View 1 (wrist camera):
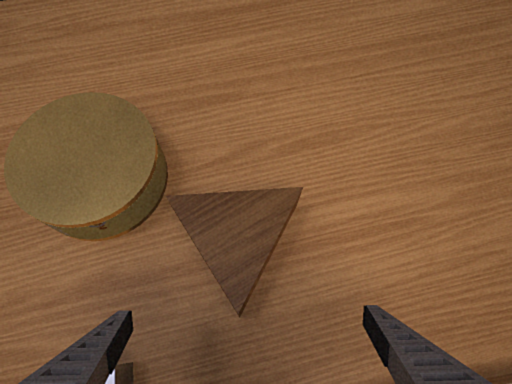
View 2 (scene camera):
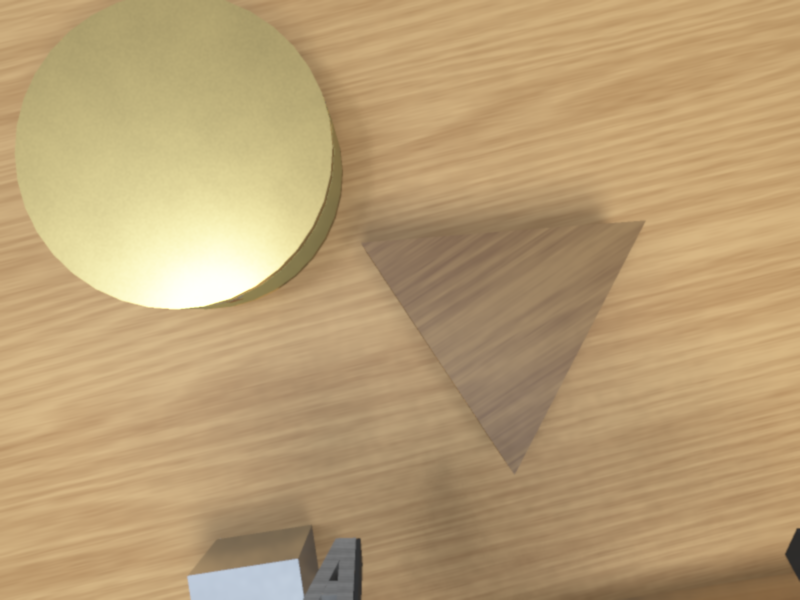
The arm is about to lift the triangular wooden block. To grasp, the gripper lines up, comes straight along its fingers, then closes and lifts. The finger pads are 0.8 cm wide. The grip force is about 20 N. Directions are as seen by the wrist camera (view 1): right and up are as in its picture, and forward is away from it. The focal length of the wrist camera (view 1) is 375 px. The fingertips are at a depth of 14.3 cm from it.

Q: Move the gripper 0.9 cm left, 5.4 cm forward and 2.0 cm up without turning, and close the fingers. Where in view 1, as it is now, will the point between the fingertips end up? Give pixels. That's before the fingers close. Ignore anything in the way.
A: (233, 244)

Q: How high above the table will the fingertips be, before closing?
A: 3.4 cm

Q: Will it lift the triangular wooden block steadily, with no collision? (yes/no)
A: no
